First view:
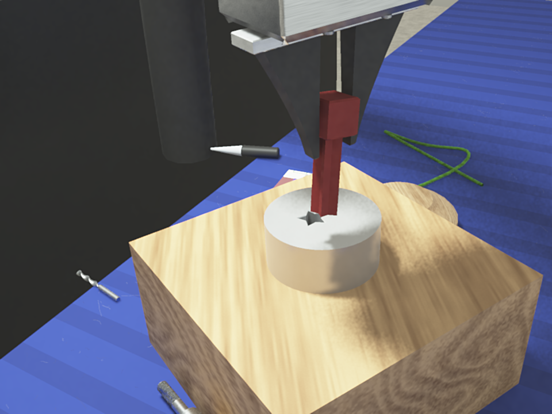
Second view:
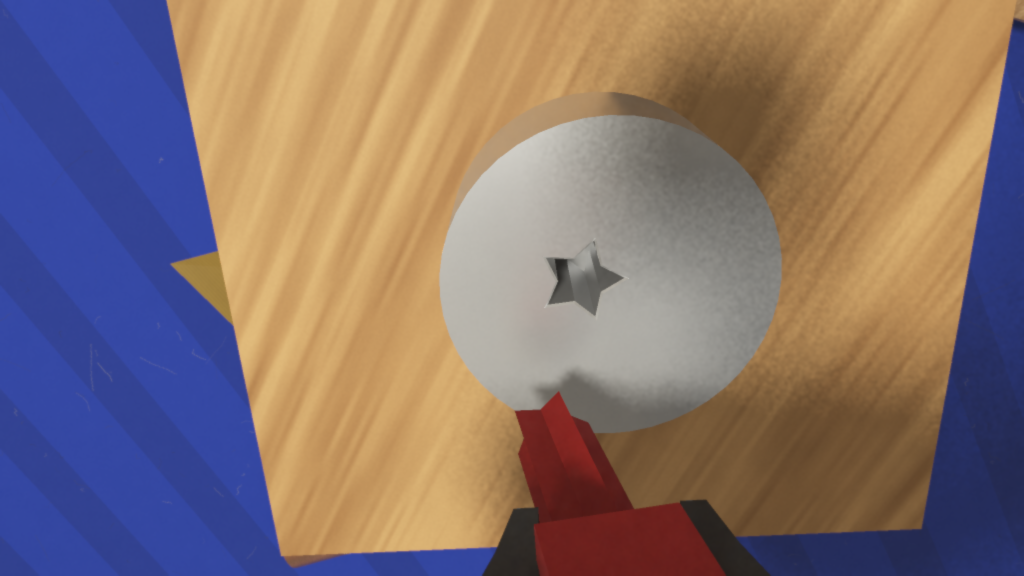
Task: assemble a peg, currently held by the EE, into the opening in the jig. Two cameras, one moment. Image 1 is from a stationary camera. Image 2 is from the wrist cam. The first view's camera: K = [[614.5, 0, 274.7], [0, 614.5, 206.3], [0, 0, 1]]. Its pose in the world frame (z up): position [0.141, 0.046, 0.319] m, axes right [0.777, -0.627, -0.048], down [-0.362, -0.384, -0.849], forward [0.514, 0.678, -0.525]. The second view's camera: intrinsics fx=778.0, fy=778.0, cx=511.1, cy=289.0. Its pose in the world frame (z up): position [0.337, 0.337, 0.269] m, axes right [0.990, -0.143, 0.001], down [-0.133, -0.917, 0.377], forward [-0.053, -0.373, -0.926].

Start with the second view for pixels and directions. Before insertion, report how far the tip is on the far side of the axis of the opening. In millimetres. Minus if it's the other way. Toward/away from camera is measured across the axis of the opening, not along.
+21.8
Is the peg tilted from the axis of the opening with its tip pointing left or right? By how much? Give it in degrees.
9° left
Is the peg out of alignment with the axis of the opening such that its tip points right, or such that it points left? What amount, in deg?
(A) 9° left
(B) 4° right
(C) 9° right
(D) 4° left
A
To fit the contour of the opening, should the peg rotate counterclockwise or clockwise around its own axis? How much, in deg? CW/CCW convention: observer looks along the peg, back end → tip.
1° clockwise
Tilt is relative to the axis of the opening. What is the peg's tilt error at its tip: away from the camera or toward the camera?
The tip is off by 4° away from the camera.
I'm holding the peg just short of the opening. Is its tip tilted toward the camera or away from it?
Away from the camera.
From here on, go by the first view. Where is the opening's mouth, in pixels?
x=312, y=217
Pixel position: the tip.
x=324, y=211
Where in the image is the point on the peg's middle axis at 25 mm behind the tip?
x=327, y=168
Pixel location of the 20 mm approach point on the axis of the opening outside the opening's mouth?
x=312, y=188
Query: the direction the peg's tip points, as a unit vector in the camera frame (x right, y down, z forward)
[-0.03, 0.92, 0.39]
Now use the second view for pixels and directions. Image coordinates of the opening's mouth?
x=581, y=280
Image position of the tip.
x=548, y=427
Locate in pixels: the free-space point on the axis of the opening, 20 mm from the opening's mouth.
x=591, y=321
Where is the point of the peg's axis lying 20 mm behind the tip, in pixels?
x=571, y=481
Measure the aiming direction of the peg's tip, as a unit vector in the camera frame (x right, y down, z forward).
[-0.14, -0.28, 0.95]
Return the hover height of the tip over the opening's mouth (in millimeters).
18.6
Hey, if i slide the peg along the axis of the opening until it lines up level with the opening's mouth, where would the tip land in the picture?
x=544, y=381
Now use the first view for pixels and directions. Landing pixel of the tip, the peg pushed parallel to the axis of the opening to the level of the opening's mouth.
x=325, y=239
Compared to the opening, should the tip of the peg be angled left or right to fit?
Right.
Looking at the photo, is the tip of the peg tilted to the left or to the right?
To the left.
